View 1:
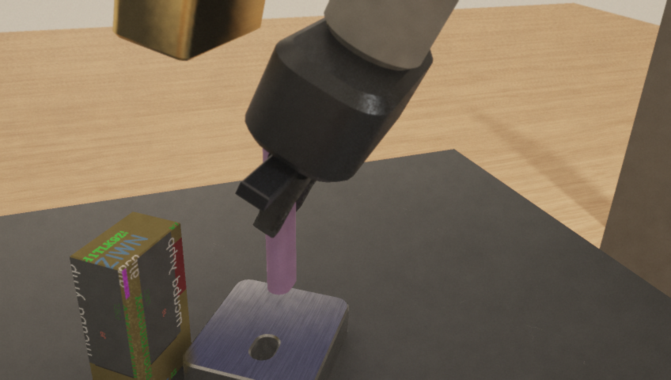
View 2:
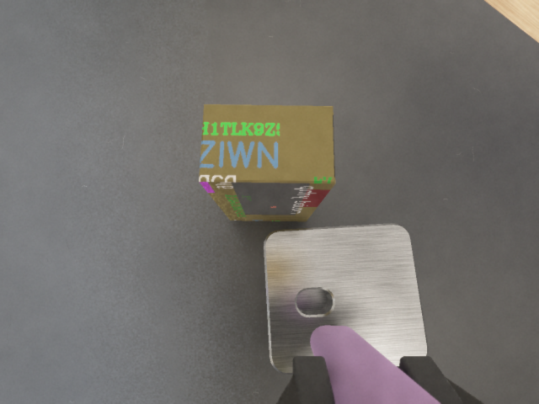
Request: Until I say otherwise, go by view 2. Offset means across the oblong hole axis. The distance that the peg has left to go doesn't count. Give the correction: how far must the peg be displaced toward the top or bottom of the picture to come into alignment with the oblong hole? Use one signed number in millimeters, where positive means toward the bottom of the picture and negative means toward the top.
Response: -9.5 mm
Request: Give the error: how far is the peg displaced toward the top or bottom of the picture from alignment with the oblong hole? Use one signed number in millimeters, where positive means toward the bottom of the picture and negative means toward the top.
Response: +9.5 mm
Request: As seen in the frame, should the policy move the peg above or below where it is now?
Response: Above
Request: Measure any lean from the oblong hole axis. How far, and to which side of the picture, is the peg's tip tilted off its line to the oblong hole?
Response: 2° to the right
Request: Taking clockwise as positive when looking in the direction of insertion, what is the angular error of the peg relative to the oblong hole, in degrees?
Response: 3°
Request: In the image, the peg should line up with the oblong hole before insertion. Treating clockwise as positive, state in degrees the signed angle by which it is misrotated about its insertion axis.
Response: +3°
